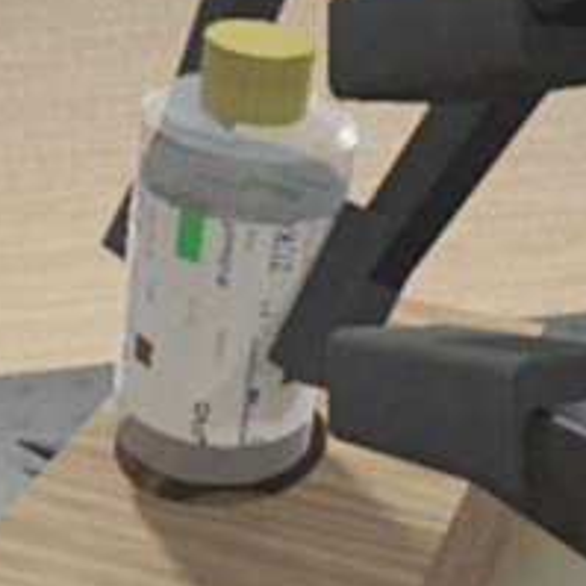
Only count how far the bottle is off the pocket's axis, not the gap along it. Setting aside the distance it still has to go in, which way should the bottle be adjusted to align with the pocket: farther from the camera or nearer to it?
Farther
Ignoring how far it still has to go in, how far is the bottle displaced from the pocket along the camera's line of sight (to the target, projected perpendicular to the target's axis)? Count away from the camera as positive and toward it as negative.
-3.3 mm
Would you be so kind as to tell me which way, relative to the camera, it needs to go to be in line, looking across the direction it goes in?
Away from the camera
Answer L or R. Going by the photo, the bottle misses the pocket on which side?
L
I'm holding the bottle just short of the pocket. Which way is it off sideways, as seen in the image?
Left.
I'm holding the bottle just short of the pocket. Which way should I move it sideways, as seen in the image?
Right.
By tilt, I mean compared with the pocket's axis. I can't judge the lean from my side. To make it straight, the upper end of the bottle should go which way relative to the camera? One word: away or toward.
toward
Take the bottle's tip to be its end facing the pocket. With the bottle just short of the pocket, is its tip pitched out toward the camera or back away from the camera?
Out toward the camera
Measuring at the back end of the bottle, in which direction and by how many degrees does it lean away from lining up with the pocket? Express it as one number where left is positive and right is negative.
-9°
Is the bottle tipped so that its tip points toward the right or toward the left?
Its tip points toward the left.
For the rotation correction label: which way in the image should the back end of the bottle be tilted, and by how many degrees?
Left, 9°
